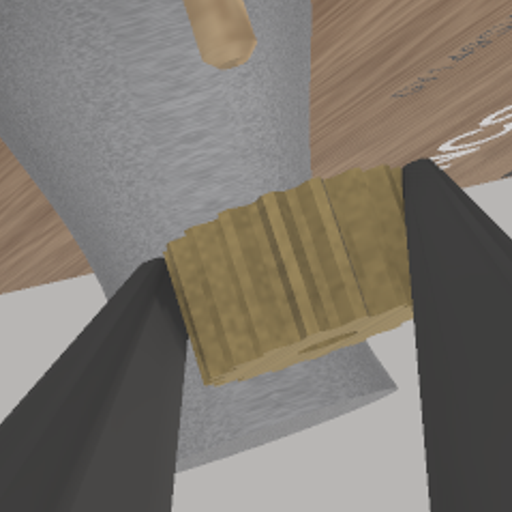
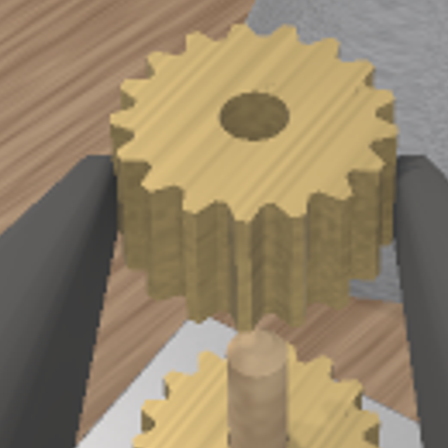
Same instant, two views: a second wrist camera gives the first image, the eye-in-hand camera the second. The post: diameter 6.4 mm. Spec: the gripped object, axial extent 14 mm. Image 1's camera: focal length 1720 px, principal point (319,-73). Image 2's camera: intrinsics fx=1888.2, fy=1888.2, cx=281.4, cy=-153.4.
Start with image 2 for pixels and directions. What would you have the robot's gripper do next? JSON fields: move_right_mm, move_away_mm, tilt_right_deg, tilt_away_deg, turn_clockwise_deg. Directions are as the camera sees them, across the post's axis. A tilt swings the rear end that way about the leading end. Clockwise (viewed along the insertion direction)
{"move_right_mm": 0.0, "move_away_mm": 0.0, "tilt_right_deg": 0, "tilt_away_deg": 0, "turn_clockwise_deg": 0}
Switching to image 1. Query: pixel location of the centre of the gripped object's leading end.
(283,211)
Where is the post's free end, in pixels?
(233,63)
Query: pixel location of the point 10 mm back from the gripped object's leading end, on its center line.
(313,301)
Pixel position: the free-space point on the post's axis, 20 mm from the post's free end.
(291,235)
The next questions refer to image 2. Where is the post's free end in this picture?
(256,342)
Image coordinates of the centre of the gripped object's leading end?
(255,224)
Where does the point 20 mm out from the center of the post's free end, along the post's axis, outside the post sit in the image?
(255,205)
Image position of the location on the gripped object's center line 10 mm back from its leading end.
(254,150)
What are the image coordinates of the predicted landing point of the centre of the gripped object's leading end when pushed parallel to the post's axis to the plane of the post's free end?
(256,342)
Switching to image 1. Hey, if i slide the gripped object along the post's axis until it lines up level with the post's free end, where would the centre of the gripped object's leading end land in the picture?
(233,63)
